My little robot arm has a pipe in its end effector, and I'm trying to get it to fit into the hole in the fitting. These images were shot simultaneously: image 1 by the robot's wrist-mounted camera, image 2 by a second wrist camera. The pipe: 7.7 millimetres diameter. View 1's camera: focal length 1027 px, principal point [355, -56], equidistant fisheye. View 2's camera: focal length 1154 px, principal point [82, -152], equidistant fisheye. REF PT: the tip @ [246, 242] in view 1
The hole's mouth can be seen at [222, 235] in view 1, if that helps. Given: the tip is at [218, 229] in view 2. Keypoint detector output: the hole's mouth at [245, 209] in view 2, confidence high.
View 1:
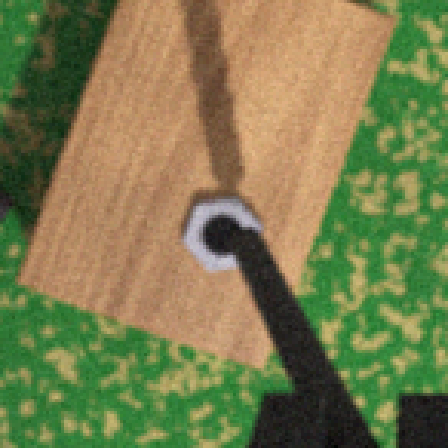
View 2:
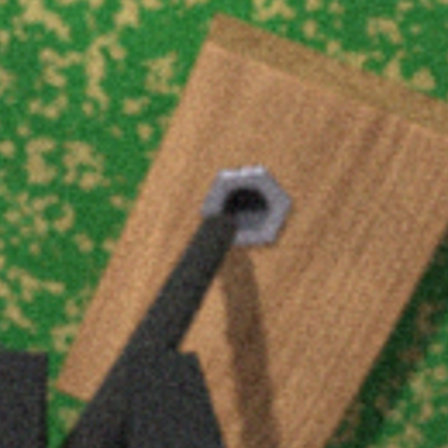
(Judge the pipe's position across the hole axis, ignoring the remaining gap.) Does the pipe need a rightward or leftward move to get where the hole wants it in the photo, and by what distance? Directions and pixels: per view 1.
Leftward, 5 mm
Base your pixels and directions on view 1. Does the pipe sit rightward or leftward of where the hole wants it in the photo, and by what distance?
Rightward, 5 mm
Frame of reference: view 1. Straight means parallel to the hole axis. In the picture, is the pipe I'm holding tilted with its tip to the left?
Yes
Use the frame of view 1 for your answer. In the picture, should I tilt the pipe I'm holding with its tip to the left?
No
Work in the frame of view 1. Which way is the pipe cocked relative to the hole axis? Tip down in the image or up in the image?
Up
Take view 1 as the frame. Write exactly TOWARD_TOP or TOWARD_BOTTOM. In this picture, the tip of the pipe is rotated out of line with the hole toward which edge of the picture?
TOWARD_TOP
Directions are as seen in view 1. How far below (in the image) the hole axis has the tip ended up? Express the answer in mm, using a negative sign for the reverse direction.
0
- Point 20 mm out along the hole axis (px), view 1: [226, 254]
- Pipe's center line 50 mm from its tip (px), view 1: [290, 332]
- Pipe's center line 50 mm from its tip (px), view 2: [167, 322]
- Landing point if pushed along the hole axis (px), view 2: [222, 209]
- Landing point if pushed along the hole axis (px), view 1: [243, 233]
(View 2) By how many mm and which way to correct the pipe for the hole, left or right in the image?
5 mm right
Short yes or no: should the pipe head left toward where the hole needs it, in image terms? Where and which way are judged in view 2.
No
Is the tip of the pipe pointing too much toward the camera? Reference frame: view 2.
No
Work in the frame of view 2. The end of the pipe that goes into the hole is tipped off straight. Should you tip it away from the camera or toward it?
toward
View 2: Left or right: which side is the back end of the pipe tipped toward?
Left
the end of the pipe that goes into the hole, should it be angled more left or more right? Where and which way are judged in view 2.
left
